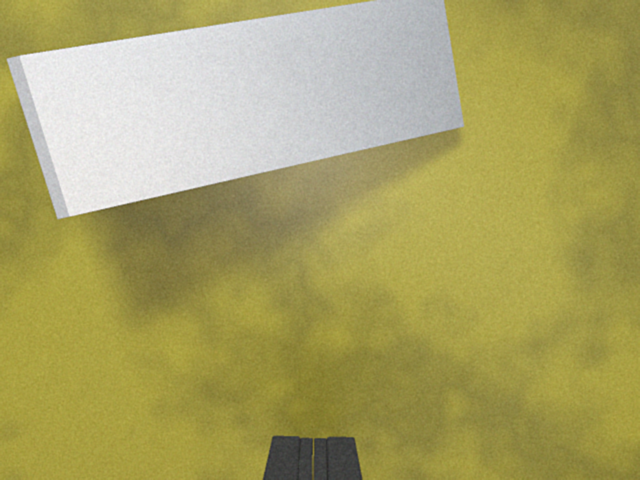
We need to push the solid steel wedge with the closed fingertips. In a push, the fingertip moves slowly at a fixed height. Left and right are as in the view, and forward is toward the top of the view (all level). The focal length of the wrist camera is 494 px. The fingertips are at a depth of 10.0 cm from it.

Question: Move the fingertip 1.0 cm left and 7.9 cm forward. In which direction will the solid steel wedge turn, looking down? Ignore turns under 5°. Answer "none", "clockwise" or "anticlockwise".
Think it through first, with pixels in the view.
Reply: The push goes from (313, 464) to (252, 54).
In the view, it goes mostly up.
The center of mass is at (217, 110).
The push's line passes right of the center of mass.
Pushing up, right of the center of mass, turns it counterclockwise.
Answer: anticlockwise
